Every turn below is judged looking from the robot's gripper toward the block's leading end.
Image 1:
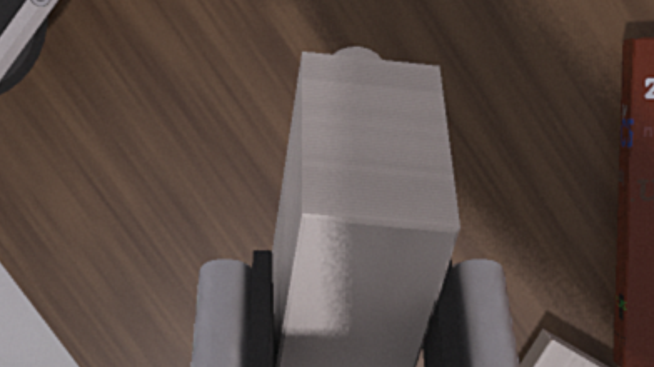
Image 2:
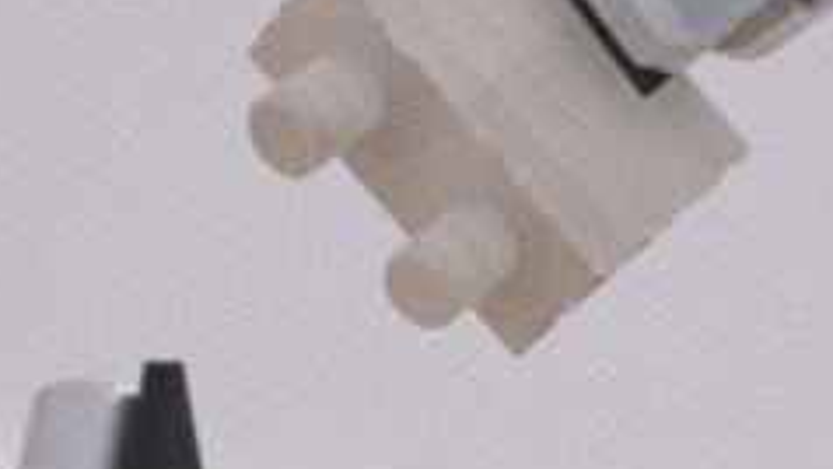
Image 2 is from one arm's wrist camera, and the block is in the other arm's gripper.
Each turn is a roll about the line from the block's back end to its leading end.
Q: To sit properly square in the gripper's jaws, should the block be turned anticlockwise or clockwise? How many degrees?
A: Anticlockwise, 7 degrees
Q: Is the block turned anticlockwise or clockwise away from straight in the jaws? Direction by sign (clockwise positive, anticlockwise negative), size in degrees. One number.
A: 7
